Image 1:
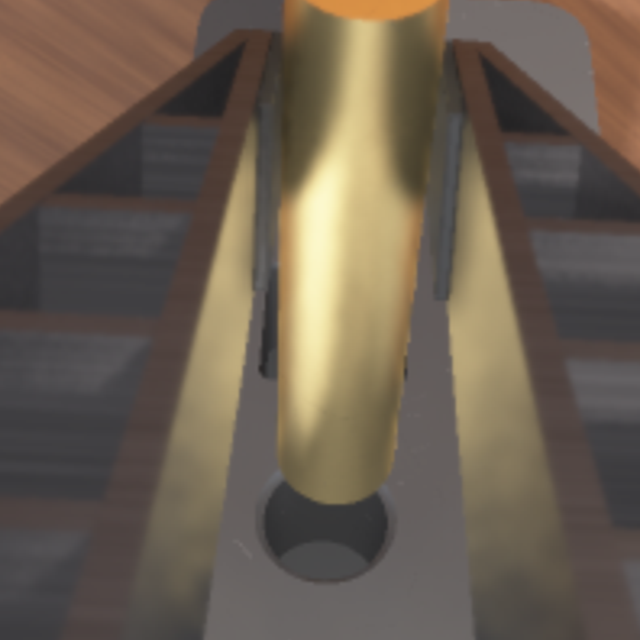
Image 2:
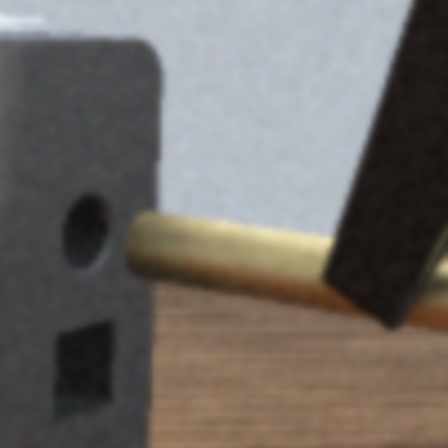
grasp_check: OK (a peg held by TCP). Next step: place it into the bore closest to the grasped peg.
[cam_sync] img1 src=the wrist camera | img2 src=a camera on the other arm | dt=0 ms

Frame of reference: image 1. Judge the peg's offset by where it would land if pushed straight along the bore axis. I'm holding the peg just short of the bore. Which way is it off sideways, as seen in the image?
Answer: Right.
